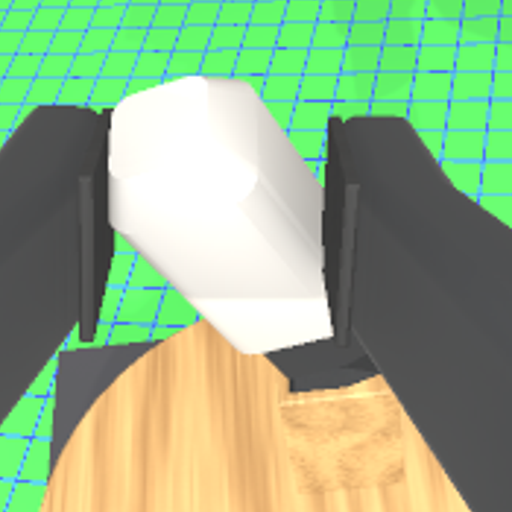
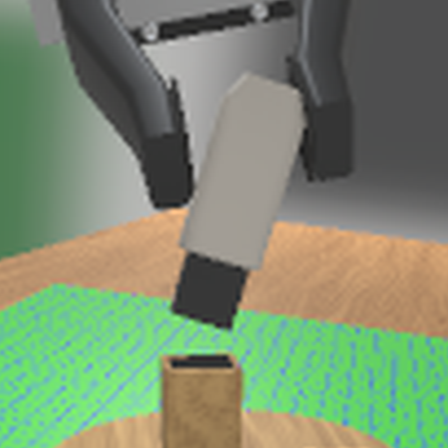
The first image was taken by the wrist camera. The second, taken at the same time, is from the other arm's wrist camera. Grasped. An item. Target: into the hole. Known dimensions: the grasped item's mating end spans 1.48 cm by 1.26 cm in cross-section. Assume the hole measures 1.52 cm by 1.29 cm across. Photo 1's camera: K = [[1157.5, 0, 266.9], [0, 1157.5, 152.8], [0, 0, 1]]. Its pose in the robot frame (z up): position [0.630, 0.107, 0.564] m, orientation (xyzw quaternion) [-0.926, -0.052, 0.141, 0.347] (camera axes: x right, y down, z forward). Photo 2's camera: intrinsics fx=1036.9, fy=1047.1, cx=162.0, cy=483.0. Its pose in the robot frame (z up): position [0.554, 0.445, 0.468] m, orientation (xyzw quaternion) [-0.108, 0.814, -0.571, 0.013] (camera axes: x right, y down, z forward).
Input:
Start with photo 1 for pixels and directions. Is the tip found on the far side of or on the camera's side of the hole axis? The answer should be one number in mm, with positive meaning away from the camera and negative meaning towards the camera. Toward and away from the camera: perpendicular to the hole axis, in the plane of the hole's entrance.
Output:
-2
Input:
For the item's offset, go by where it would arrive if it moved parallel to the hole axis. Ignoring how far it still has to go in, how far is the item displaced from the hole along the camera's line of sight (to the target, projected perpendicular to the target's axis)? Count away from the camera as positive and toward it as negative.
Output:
-2 mm
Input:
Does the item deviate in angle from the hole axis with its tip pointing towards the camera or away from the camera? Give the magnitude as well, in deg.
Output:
5° away
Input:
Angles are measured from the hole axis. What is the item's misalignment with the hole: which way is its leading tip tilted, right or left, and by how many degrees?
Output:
Right, 17 degrees
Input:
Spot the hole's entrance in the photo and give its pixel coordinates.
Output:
(333, 353)
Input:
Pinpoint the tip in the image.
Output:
(331, 331)
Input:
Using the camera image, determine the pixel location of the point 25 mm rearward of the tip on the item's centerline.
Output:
(264, 252)
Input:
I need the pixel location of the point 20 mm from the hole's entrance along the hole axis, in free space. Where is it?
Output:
(323, 277)
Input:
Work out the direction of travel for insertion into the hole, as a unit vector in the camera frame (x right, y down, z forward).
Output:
[0.12, 0.67, 0.73]
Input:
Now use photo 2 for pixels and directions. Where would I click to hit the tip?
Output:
(199, 320)
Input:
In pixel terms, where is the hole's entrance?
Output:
(200, 361)
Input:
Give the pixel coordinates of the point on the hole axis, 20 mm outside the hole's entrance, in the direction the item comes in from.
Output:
(201, 278)
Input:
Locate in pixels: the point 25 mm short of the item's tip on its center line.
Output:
(230, 216)
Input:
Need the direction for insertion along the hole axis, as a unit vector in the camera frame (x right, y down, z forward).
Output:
[0.01, 0.93, 0.36]
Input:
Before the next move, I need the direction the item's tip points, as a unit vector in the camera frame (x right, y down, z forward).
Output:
[-0.28, 0.93, 0.24]
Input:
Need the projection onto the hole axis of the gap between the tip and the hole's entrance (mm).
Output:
10
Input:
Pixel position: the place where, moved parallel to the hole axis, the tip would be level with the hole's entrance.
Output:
(199, 359)
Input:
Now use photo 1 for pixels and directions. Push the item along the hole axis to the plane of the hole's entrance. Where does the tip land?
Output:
(336, 366)
